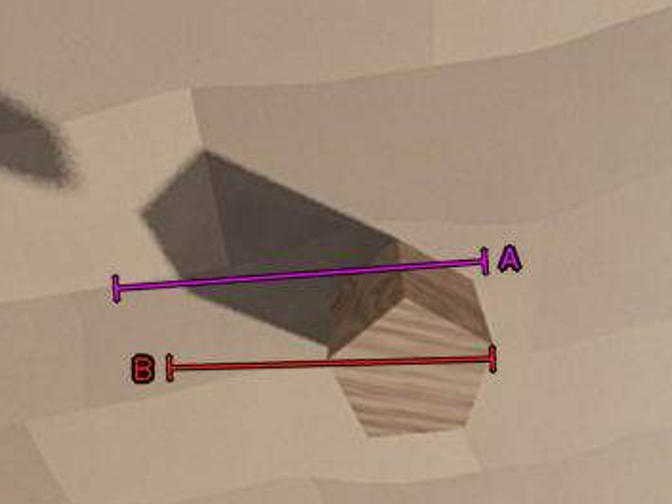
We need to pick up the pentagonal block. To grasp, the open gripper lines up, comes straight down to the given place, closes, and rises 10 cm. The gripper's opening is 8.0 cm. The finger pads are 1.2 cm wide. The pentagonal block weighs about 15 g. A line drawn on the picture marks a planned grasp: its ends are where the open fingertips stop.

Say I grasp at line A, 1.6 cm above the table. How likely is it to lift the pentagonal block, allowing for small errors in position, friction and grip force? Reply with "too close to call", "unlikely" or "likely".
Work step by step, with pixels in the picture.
Open fingertips: (116, 288) and (484, 261)
Way in: clear.
The fingers overlap it by 1.7 cm from their tips.
They meet a corner or a slope.
That's too steep for friction to hold.
Answer: unlikely
